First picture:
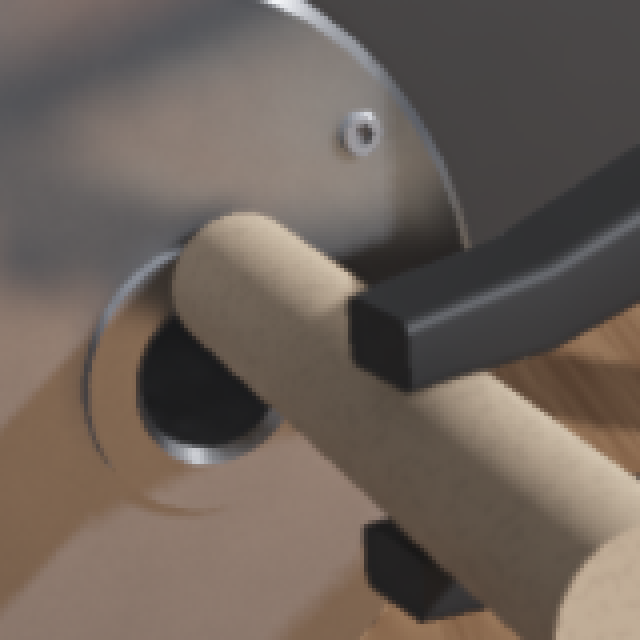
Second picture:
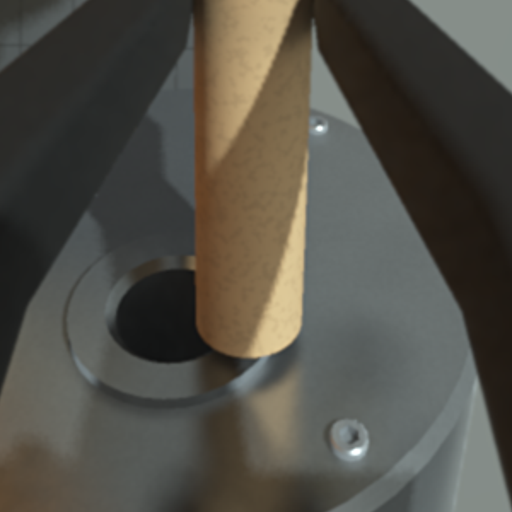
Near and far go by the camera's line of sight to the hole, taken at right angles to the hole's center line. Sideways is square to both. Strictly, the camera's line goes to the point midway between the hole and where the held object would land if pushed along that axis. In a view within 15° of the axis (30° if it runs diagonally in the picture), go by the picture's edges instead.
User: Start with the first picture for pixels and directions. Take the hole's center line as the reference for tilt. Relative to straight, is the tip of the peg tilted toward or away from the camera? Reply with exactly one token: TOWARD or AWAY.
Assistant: AWAY
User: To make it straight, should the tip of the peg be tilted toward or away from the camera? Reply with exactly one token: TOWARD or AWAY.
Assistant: TOWARD
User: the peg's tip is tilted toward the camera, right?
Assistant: no
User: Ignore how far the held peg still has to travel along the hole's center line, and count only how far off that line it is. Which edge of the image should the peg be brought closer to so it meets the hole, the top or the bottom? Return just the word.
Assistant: bottom
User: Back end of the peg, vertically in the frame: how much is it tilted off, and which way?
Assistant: 4°, down
